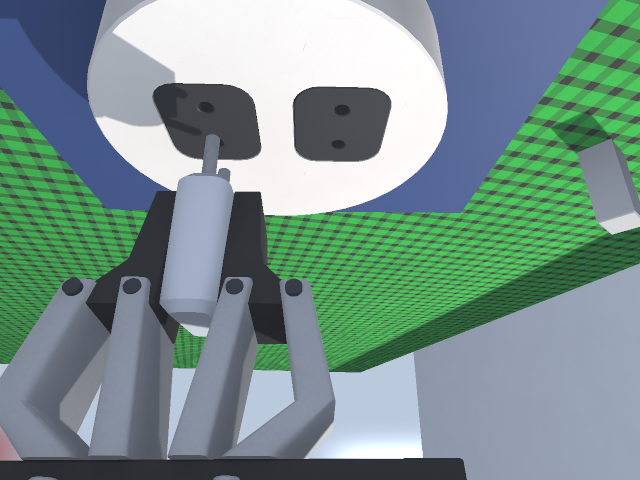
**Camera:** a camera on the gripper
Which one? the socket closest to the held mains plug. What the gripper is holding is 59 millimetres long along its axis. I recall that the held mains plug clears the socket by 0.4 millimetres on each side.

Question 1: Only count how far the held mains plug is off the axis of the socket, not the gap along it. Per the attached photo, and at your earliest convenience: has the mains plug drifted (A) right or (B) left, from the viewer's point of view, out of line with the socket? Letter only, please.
A
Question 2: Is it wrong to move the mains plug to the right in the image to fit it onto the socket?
Yes
